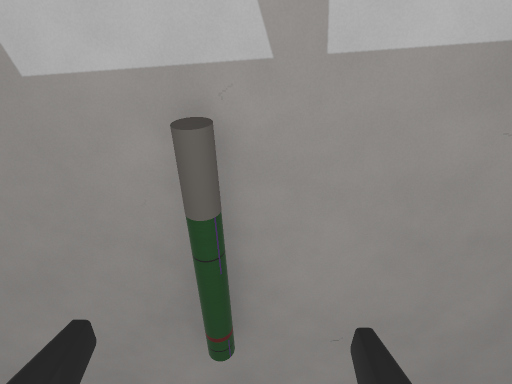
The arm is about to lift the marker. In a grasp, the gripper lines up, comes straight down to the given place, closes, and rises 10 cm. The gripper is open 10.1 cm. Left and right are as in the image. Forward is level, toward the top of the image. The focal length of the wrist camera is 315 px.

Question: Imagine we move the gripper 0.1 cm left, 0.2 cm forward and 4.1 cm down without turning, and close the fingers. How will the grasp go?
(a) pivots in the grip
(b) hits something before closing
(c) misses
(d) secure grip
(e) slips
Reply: d
